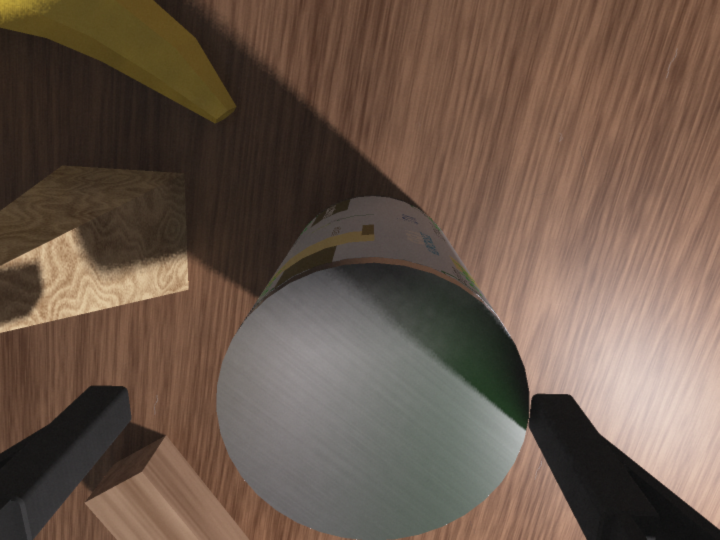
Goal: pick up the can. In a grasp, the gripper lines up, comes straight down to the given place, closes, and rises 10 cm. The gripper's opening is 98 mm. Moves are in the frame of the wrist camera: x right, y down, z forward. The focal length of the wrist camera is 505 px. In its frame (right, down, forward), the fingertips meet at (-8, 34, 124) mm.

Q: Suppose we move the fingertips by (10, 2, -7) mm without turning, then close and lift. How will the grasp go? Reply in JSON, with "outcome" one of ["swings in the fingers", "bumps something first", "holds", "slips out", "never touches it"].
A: {"outcome": "never touches it"}

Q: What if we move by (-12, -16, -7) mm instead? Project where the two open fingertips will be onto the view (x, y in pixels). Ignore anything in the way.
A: (66, 344) and (487, 351)

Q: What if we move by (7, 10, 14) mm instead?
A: (177, 426) and (537, 433)

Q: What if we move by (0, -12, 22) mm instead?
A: (165, 341) and (503, 347)

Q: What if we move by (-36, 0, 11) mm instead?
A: (14, 392) and (377, 399)
